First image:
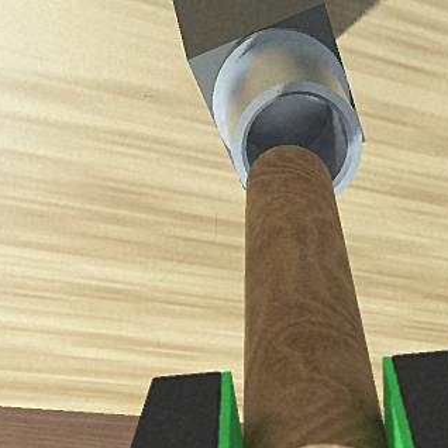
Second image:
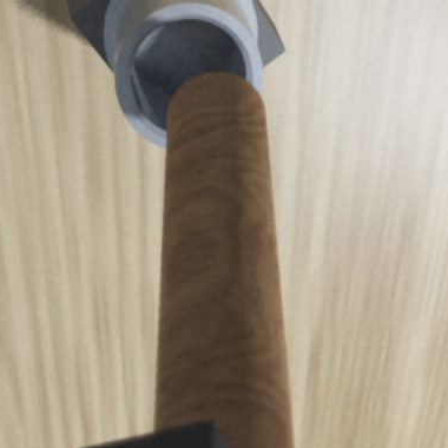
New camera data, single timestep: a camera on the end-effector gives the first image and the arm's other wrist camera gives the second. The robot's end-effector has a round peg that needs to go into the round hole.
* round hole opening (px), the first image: [298, 150]
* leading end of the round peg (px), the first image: [289, 190]
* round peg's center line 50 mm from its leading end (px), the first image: [300, 302]
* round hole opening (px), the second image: [189, 81]
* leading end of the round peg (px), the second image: [216, 118]
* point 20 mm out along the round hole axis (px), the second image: [197, 127]
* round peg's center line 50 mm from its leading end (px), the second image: [220, 306]
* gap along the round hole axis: 1.08 cm
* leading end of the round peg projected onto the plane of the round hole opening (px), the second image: [211, 94]
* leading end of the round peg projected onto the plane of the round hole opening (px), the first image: [281, 166]
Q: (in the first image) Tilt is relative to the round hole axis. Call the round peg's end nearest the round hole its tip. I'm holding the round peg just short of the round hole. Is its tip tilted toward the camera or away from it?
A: Away from the camera.
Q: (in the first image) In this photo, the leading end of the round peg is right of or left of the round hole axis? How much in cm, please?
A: left, 0.45 cm
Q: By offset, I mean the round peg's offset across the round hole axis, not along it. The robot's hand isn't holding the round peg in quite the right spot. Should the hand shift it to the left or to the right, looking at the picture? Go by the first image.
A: It should shift it to the right.
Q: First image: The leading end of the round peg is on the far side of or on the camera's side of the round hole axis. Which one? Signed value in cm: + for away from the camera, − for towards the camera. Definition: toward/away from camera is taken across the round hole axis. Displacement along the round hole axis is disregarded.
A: 0.21
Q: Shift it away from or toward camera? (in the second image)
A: Toward
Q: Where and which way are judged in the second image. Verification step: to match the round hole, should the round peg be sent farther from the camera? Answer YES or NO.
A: NO
